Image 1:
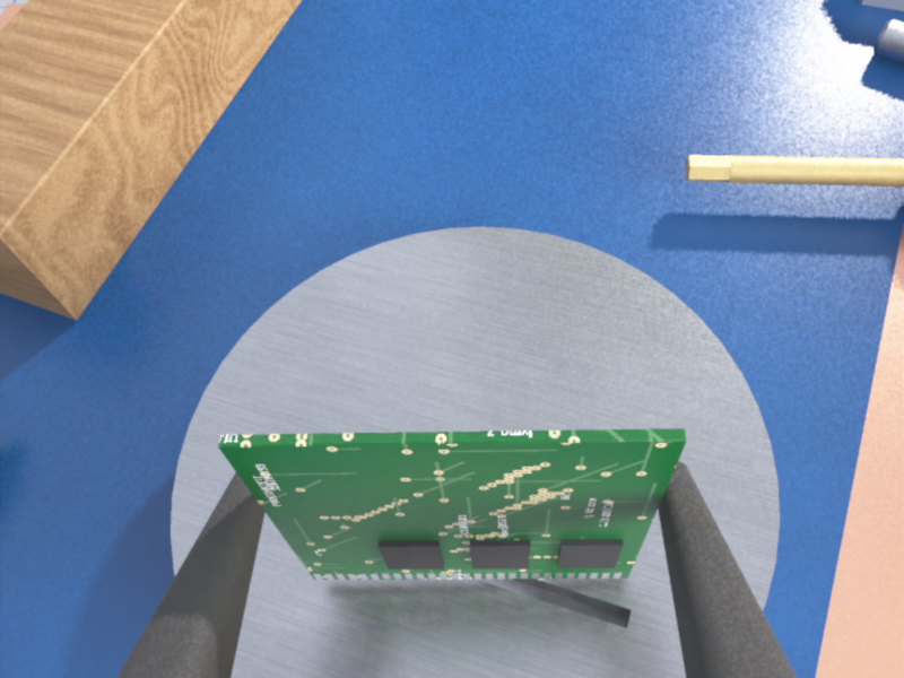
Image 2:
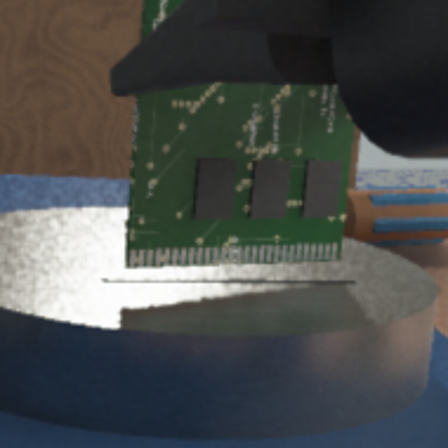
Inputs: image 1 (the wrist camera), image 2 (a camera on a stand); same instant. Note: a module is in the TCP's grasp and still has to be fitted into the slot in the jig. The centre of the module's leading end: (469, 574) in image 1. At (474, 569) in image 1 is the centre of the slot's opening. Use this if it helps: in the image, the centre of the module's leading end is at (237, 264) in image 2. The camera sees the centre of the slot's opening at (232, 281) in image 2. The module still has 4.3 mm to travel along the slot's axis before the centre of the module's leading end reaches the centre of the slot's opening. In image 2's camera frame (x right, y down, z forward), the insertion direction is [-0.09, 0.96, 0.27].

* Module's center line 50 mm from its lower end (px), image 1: (453, 465)
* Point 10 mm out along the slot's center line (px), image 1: (470, 554)
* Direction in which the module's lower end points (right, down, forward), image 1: [0.06, 0.52, 0.86]
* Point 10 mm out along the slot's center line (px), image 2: (236, 235)
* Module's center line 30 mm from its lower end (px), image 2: (250, 121)
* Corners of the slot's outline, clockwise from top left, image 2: (99, 278), (353, 280), (359, 284), (102, 282)
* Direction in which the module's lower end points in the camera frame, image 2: [-0.10, 0.97, 0.23]
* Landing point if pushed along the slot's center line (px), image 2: (235, 284)
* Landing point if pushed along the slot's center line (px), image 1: (471, 580)
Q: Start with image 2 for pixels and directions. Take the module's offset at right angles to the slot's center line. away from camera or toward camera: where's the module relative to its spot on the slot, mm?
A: toward camera, 2.1 mm
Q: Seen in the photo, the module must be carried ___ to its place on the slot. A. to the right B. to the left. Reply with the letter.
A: B
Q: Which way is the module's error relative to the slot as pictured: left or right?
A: Right
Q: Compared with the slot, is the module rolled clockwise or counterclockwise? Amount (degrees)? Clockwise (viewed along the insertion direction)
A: Counterclockwise, 19°
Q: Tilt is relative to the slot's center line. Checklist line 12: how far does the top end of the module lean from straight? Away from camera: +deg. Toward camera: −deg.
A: 2°
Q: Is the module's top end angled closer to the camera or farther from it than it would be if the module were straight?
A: It's angled farther from the camera.
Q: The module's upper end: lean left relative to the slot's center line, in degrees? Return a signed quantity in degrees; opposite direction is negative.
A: -1
